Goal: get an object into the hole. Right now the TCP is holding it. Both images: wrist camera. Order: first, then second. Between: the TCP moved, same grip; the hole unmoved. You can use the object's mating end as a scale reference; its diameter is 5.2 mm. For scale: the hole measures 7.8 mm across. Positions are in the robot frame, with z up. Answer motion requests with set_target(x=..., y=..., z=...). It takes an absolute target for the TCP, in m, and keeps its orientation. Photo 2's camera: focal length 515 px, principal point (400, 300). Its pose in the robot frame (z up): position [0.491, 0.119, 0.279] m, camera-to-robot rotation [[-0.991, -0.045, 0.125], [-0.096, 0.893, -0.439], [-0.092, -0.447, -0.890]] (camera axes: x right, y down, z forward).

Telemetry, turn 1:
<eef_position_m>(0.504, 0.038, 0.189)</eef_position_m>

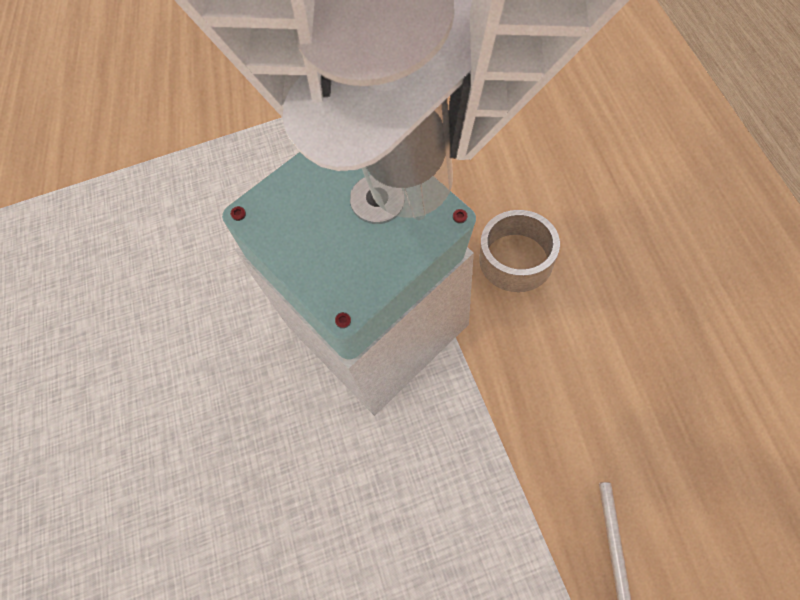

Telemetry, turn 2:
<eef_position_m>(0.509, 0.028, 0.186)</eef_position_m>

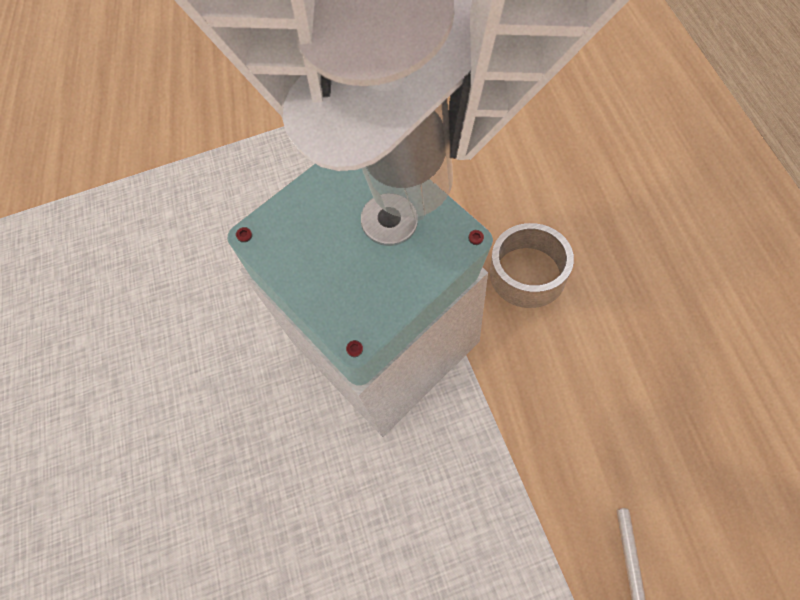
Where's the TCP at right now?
(0.509, 0.028, 0.186)

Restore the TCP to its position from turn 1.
set_target(x=0.504, y=0.038, z=0.189)
